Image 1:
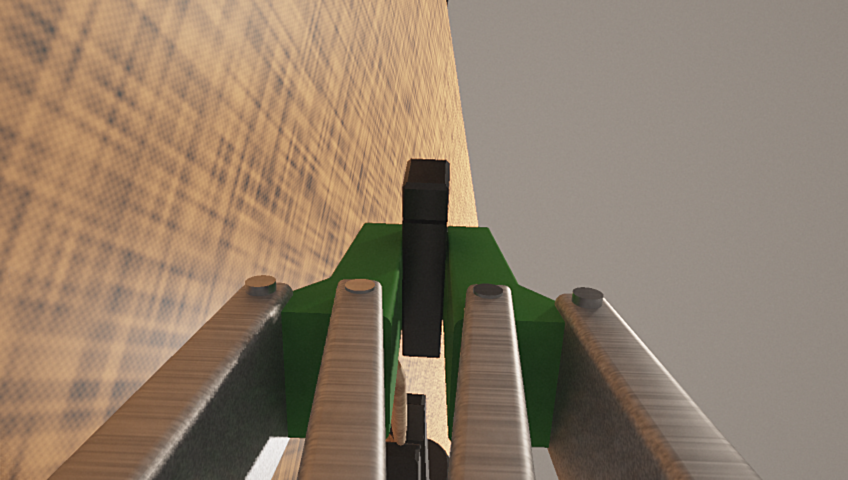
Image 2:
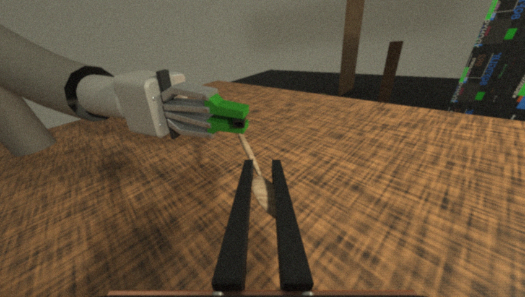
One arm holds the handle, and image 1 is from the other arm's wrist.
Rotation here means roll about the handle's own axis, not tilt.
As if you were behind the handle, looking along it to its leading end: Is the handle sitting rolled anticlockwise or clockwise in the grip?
clockwise
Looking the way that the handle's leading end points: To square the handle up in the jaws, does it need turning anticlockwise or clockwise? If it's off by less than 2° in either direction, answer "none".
anticlockwise
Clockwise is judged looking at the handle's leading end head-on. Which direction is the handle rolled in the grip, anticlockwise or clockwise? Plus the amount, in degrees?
anticlockwise, 32.2°
